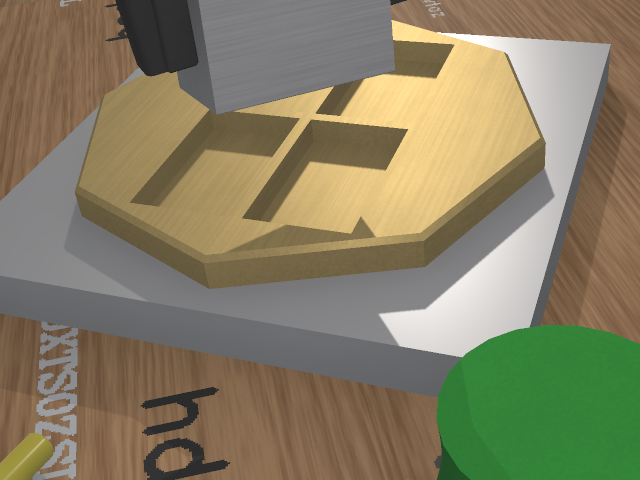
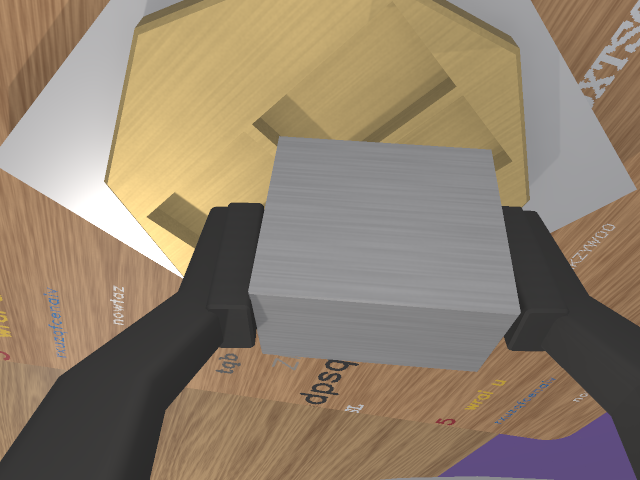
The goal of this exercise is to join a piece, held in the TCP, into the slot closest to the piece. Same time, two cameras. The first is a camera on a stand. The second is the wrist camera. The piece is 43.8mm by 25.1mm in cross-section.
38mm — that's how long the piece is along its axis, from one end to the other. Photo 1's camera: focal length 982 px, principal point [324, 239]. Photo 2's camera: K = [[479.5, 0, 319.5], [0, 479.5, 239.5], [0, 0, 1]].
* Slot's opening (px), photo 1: [329, 171]
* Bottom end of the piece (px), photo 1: [286, 80]
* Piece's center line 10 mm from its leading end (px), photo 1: [281, 37]
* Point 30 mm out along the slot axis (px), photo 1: [316, 60]
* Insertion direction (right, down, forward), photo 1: [0.10, 0.80, 0.60]
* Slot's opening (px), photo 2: [351, 106]
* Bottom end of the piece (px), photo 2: [377, 183]
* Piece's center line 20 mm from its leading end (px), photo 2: [376, 255]
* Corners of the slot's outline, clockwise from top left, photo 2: [251, 124], [392, 1], [456, 86], [320, 184]
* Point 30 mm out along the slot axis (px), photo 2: [357, 176]
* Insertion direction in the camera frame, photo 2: [0.00, -0.70, 0.72]
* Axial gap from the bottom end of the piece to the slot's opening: 24.0 mm
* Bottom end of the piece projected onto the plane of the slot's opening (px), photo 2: [370, 127]
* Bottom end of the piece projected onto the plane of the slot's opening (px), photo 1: [297, 167]
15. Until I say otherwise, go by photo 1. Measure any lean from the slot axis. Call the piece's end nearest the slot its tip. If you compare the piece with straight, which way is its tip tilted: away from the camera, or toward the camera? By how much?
Toward the camera, 11 degrees
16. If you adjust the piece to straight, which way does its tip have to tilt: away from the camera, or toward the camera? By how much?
Away from the camera, 11 degrees
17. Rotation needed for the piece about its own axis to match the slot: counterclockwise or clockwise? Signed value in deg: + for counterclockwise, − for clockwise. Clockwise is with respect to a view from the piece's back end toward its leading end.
43
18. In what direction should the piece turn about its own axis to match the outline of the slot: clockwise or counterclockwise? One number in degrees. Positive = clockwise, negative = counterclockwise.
-43
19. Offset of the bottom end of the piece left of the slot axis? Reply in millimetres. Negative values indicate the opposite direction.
7.5
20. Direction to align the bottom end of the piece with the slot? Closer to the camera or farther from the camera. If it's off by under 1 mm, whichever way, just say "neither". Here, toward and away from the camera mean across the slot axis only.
Closer
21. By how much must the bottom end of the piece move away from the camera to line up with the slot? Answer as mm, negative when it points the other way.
-3.7
